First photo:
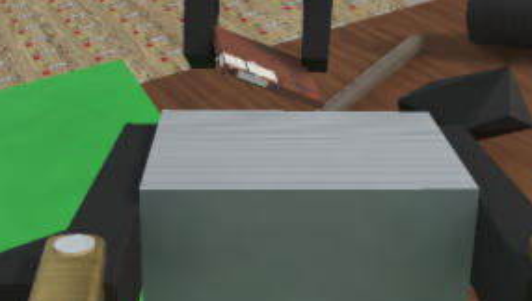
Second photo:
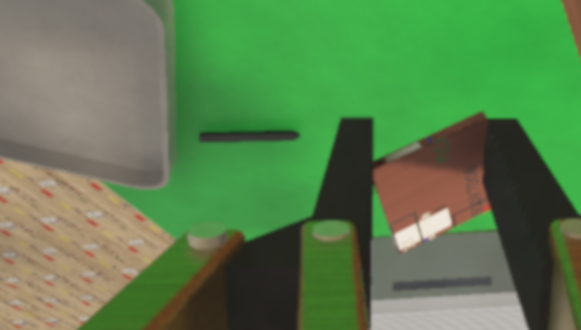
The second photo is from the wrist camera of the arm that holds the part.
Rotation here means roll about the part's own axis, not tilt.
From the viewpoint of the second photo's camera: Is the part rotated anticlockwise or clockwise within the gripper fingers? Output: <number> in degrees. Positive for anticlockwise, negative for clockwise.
23
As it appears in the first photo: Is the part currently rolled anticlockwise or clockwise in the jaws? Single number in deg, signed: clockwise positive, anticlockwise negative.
23
